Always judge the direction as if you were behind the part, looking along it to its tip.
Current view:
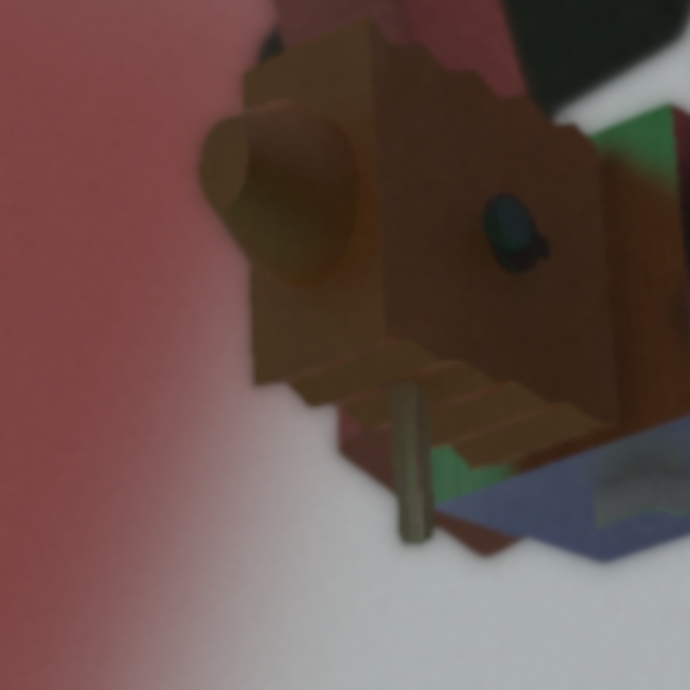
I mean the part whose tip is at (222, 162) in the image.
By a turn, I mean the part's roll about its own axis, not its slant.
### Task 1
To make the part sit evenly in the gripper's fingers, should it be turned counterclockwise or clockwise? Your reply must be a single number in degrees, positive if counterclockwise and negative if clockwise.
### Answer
-9
